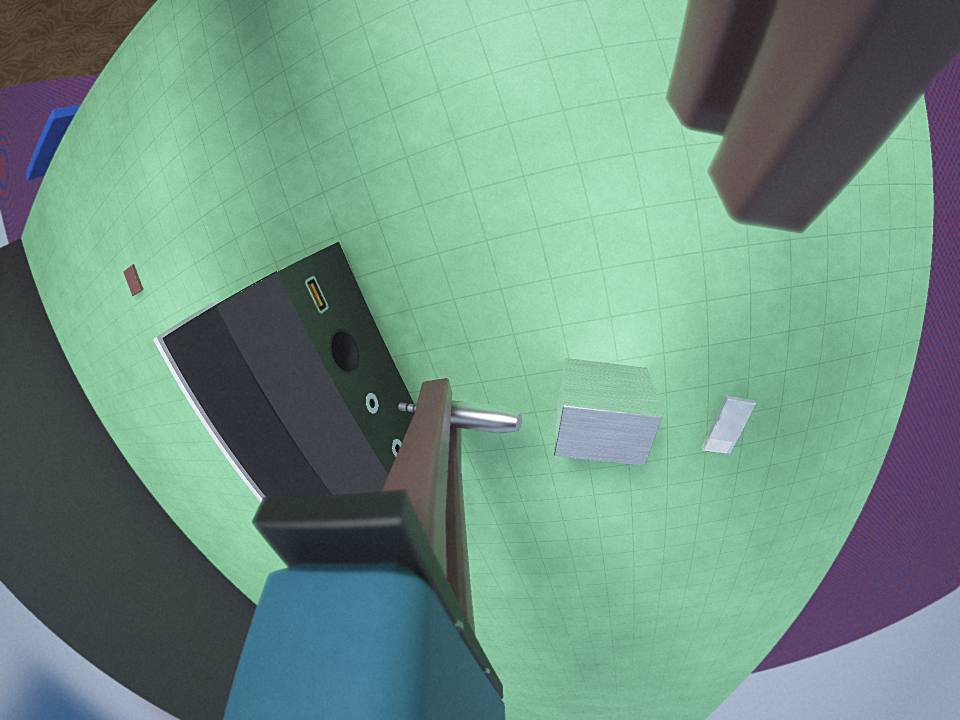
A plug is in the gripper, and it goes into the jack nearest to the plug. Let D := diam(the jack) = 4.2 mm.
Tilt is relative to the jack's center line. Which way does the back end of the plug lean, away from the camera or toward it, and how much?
Toward the camera, 5 degrees.
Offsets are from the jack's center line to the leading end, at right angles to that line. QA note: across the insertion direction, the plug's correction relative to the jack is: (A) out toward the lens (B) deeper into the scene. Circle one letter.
A
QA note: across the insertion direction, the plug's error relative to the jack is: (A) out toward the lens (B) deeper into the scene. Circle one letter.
B
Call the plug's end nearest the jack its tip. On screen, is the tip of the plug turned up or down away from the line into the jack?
up
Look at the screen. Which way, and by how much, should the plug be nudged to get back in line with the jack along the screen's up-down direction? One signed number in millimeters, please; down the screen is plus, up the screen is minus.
-3.5 mm
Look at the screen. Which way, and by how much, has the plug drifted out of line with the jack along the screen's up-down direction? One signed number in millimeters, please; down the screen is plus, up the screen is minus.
+3.5 mm
